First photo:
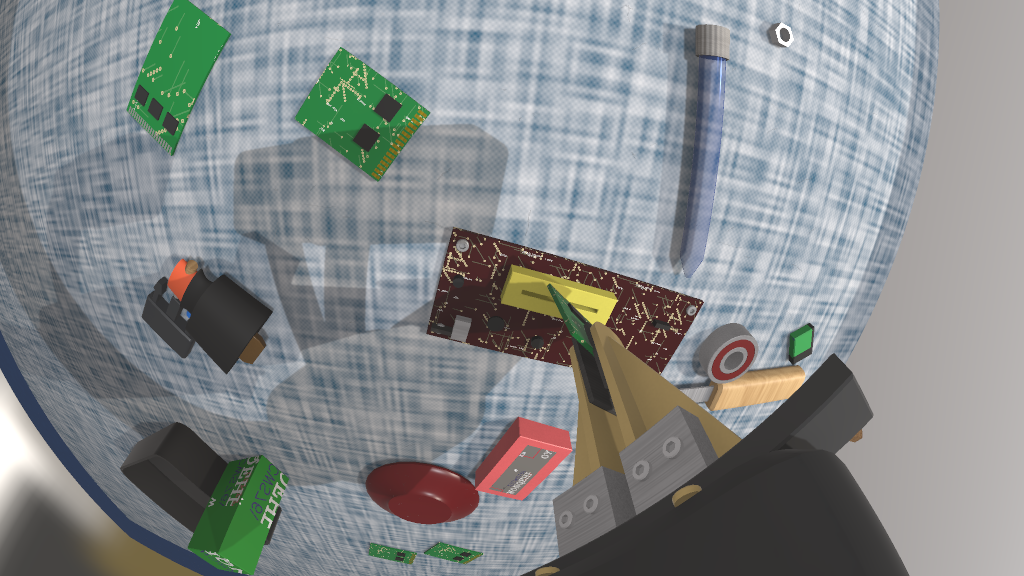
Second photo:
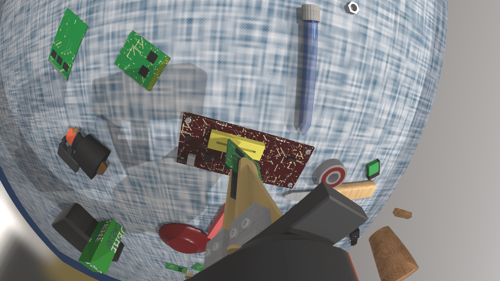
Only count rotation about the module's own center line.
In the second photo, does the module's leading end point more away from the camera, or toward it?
away
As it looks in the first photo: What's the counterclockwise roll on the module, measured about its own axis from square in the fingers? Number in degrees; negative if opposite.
-9
